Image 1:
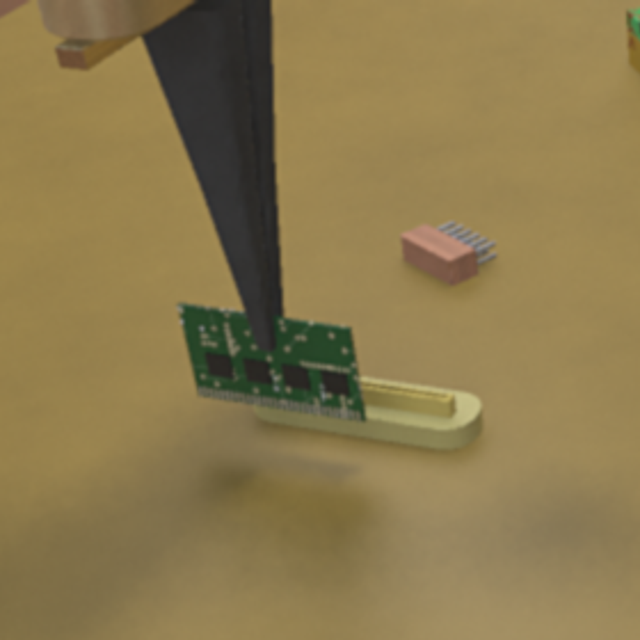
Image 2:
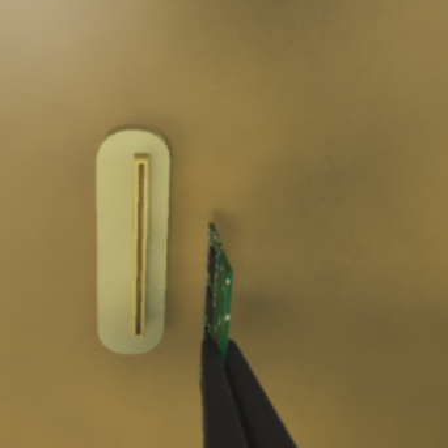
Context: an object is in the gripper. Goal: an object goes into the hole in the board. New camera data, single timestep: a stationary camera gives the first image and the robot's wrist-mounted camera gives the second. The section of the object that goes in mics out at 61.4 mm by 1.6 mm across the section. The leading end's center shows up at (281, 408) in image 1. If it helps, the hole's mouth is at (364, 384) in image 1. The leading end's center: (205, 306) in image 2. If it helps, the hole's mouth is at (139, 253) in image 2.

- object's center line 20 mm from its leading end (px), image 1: (271, 356)
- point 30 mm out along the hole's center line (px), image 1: (351, 306)
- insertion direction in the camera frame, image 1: [0.02, 0.79, 0.61]
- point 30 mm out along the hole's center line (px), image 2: (143, 299)
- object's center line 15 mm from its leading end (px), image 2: (212, 331)
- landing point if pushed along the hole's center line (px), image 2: (205, 305)
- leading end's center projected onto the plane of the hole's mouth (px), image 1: (282, 410)
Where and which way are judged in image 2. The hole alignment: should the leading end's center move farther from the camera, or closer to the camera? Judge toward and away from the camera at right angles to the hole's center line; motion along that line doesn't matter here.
closer
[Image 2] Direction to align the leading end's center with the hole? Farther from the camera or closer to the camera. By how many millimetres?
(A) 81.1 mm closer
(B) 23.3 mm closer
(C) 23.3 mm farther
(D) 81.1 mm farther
B
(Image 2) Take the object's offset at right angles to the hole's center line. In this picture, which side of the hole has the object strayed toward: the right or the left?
It has strayed toward the right.
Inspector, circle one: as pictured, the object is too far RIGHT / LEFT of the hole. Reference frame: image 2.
Right
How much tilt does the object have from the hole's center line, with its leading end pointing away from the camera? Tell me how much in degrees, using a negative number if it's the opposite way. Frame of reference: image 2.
0
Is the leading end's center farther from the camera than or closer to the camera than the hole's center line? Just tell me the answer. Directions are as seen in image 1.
closer
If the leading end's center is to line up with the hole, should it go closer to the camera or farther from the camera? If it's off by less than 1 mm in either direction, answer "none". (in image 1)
farther
